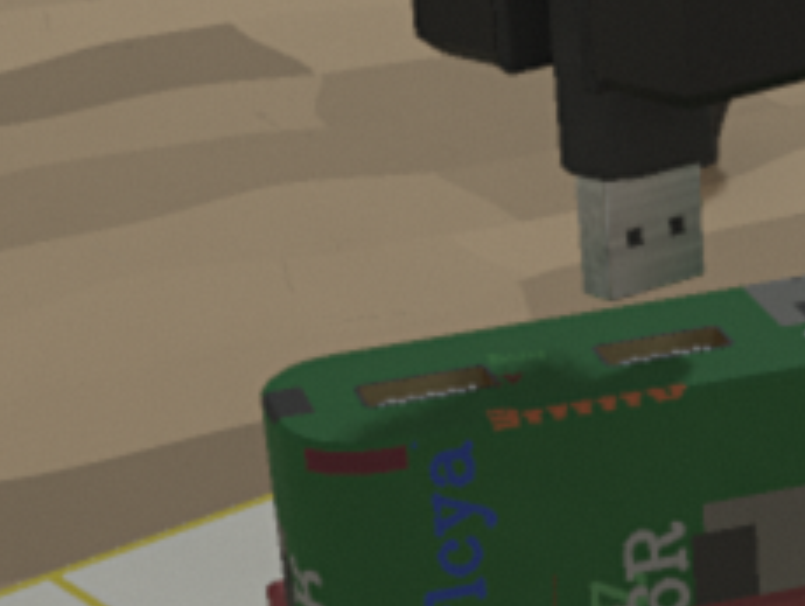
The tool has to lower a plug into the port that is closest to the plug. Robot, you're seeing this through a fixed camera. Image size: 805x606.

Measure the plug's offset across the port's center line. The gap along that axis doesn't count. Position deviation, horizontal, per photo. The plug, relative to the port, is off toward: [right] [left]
Left

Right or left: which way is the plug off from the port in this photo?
It's off to the left.

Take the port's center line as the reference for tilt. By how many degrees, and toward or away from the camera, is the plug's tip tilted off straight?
5 degrees, toward the camera.

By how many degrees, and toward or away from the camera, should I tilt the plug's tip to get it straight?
5 degrees, away from the camera.
